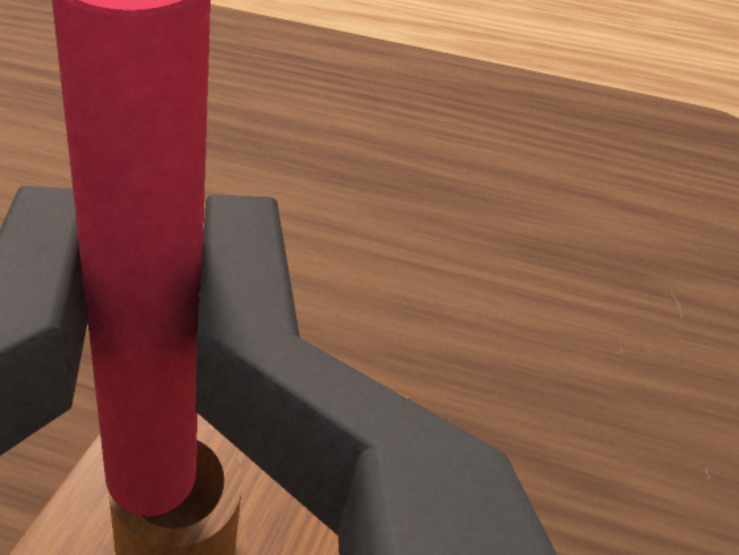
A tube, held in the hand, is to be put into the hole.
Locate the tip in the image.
x=150, y=471
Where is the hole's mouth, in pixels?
x=175, y=480
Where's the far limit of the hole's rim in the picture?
x=174, y=435
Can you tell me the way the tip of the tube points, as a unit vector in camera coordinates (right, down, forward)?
[-0.06, 0.75, 0.66]
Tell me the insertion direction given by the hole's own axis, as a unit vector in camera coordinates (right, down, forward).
[-0.06, 0.75, 0.66]
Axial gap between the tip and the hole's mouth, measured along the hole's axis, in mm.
4 mm
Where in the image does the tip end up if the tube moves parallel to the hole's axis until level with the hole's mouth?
x=151, y=484
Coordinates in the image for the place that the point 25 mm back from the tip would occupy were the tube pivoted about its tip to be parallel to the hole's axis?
x=147, y=378
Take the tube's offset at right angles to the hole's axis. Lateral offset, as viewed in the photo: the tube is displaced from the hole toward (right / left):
Left
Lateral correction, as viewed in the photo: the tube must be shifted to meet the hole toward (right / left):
Right
